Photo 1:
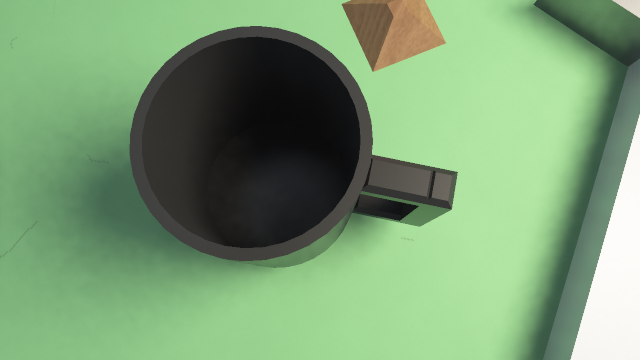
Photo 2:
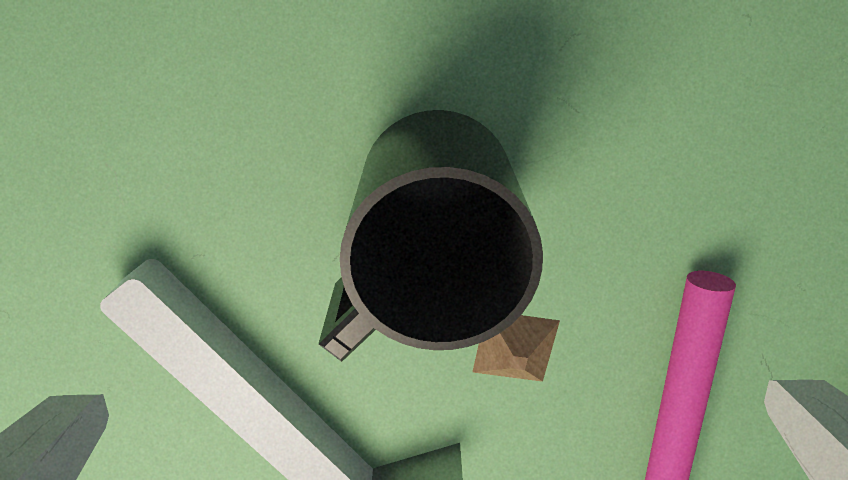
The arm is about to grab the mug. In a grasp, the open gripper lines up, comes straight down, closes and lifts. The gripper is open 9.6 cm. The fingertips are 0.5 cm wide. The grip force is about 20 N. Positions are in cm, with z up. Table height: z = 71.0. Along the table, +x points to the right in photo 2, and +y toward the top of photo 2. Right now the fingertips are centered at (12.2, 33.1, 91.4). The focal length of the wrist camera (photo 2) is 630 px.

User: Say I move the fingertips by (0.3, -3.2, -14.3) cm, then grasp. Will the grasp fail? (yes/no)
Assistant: no
